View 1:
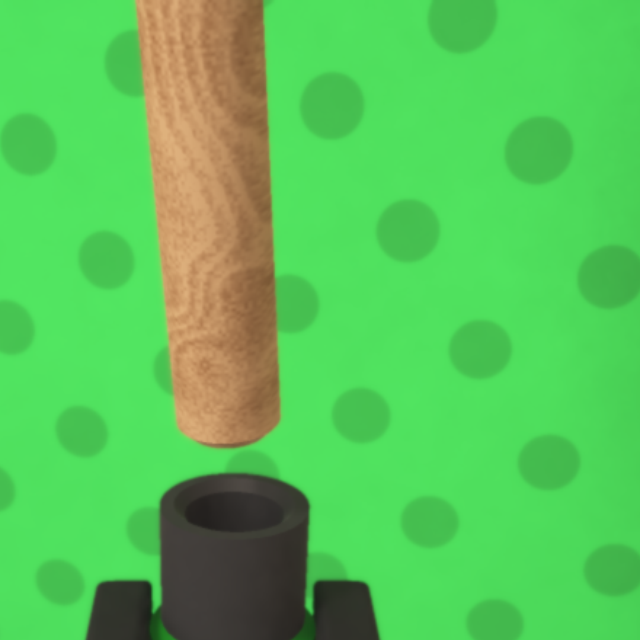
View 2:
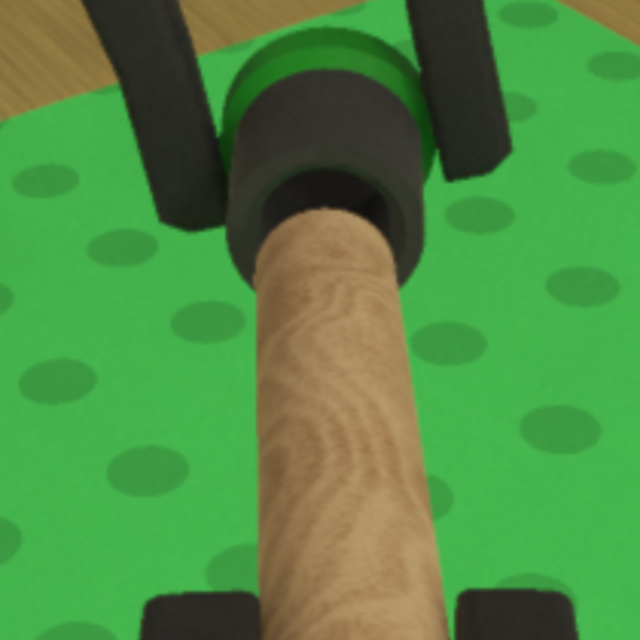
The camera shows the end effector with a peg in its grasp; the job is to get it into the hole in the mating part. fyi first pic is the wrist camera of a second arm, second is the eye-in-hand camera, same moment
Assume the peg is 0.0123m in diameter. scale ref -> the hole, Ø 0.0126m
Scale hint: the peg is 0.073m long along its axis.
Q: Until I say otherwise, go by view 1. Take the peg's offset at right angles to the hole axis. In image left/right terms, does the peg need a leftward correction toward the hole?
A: No
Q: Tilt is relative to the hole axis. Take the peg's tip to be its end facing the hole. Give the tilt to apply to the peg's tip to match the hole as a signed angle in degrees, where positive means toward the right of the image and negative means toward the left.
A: -4°
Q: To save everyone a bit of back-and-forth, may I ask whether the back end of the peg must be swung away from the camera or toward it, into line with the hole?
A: Away
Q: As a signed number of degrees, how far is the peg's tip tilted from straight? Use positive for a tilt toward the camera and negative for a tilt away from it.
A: -6°
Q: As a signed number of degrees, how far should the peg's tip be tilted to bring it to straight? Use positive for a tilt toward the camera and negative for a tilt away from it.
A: +6°
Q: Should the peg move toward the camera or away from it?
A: away
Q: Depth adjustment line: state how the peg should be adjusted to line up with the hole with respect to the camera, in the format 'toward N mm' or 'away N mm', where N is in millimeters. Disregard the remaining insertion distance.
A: away 3.1 mm
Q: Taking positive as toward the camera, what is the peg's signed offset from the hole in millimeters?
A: +3.1 mm
